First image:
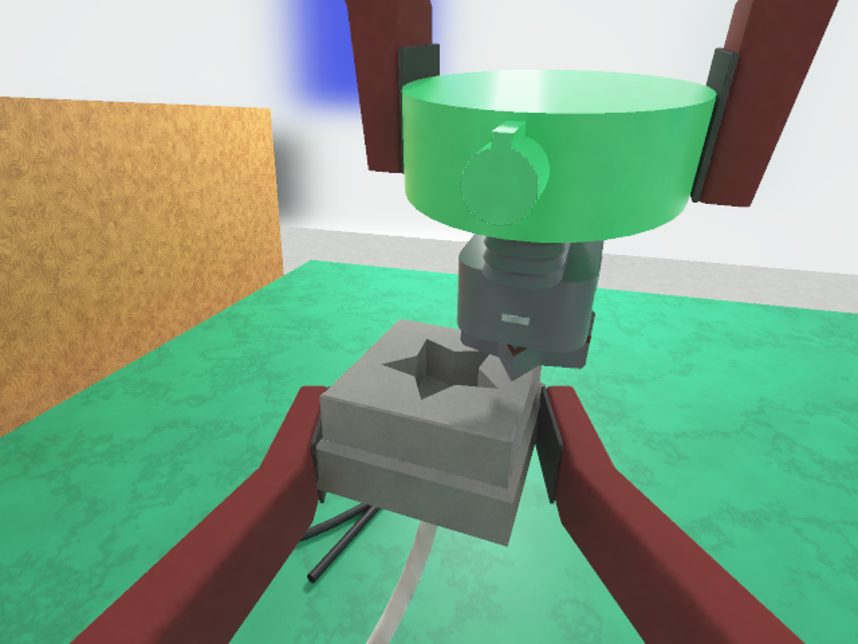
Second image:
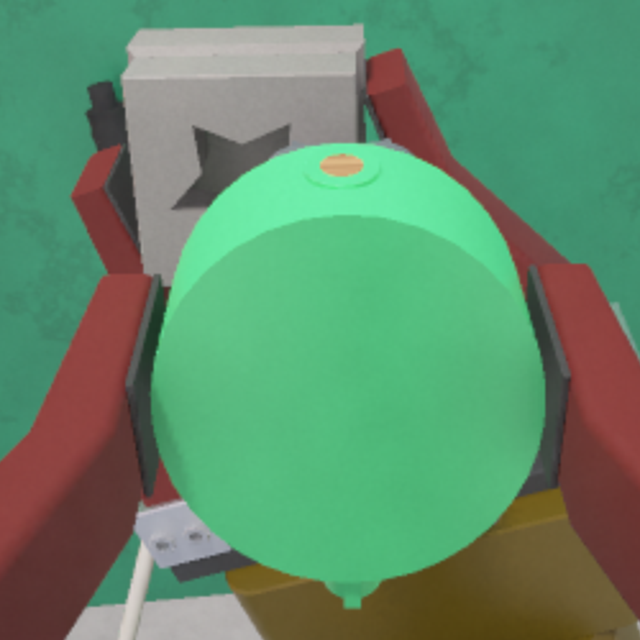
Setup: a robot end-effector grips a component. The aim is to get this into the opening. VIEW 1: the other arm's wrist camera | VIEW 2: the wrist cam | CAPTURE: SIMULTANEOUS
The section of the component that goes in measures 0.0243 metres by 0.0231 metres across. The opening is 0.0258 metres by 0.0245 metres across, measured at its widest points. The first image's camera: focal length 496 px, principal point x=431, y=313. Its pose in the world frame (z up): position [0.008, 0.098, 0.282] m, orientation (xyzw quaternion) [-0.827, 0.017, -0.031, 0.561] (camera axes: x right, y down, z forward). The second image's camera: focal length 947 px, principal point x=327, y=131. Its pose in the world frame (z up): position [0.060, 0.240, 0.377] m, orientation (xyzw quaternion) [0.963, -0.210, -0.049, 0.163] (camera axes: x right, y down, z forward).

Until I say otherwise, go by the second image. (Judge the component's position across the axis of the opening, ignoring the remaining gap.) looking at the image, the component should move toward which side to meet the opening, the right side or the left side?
the left side
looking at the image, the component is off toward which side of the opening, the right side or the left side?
the right side
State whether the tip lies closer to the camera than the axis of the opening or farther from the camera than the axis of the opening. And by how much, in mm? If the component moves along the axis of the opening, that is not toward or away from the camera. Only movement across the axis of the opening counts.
closer, 4.2 mm
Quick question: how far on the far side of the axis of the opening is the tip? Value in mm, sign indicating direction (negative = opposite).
-4.2
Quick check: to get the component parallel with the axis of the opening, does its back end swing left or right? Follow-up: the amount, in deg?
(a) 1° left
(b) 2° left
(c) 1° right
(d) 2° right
b
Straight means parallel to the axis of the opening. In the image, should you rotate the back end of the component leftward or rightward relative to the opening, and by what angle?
Leftward, 2°
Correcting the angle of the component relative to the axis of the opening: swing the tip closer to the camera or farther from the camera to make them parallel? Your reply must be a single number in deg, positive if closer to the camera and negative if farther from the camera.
-6
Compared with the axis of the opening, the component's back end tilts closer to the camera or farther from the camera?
farther
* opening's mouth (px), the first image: x=443, y=366
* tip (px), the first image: x=524, y=346
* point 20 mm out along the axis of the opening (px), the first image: x=447, y=278
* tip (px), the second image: x=342, y=193
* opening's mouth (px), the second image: x=245, y=185
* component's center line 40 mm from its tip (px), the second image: x=347, y=371
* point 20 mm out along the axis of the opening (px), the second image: x=231, y=244
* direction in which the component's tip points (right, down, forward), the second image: [0.00, -0.48, 0.88]
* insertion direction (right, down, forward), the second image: [0.02, -0.37, 0.93]
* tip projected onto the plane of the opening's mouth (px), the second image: x=342, y=174
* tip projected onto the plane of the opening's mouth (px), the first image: x=520, y=377
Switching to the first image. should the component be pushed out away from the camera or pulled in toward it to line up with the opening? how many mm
pushed out away from the camera, 1.8 mm
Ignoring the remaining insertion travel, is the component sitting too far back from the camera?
No.
